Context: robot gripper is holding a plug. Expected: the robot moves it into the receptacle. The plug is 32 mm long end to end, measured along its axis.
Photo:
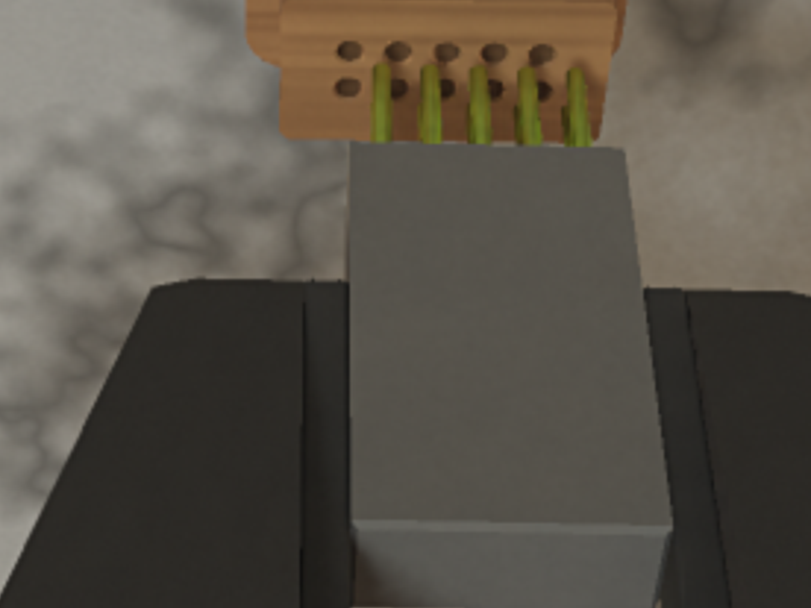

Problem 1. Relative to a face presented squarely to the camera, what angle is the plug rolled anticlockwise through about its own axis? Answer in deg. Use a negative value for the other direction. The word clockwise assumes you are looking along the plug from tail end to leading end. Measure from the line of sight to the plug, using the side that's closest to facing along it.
-7
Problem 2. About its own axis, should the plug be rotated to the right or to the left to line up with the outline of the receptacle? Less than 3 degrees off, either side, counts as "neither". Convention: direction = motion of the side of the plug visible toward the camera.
neither
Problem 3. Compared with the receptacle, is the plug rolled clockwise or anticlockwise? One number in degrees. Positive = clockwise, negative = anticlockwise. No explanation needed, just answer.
0
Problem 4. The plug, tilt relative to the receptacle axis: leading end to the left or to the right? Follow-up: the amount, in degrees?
1 degree right
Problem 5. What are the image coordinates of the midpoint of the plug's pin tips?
(476, 90)
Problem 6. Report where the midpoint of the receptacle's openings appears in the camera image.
(444, 72)
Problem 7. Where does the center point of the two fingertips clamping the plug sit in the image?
(490, 314)
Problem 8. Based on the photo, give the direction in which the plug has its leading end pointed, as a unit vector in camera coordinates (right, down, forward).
[0.00, -0.69, 0.73]
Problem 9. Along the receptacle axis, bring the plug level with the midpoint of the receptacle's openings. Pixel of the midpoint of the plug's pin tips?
(474, 72)
